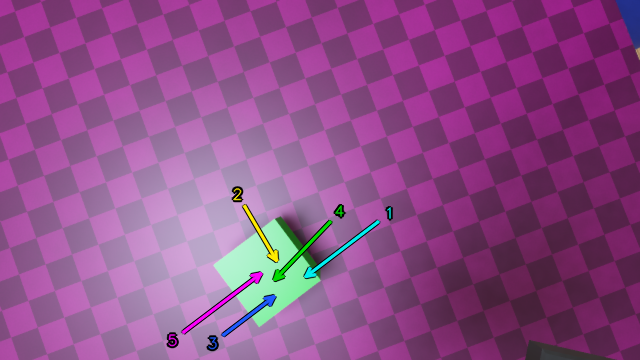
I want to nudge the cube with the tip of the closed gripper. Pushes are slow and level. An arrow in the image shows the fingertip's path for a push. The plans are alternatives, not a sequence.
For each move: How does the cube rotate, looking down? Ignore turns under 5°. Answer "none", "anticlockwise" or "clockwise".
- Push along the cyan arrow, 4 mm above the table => clockwise
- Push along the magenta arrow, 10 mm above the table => none
